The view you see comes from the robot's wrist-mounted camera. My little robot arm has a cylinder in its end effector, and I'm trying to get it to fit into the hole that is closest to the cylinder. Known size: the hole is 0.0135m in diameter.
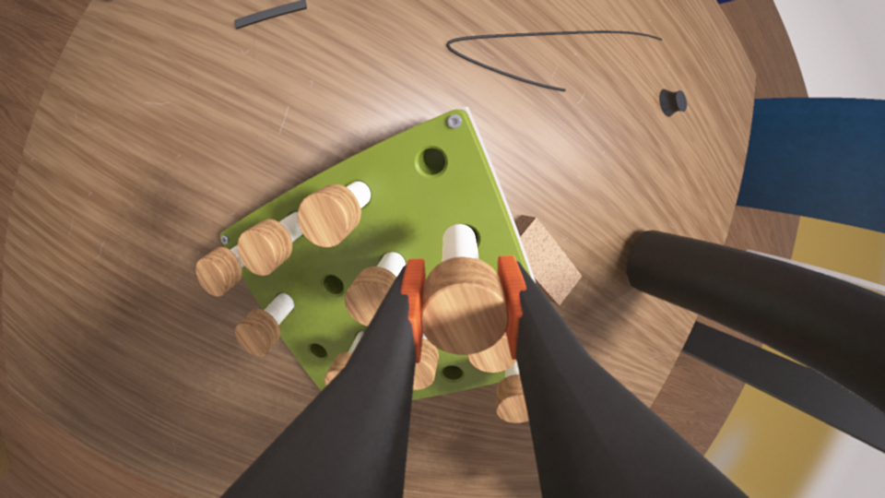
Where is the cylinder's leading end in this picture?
(458, 239)
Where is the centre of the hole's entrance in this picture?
(464, 238)
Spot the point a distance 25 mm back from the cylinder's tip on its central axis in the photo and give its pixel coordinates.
(460, 266)
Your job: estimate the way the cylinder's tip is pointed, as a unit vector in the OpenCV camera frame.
[0.02, -0.40, 0.91]
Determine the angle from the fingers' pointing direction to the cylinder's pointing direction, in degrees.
0
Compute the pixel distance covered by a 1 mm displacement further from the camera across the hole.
1.8
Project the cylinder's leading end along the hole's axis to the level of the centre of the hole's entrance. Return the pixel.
(463, 216)
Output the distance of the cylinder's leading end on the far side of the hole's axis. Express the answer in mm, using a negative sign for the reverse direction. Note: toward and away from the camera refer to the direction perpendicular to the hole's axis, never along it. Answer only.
-12
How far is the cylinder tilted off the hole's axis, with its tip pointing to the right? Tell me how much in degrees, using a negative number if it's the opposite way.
-6
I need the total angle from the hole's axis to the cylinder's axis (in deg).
6
